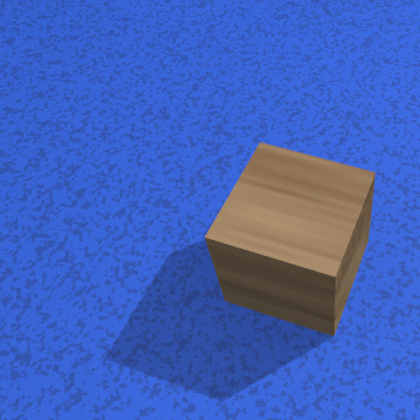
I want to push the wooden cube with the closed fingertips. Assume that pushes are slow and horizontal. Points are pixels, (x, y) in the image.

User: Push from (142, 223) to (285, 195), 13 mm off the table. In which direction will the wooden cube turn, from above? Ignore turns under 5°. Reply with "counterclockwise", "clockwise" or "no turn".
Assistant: clockwise
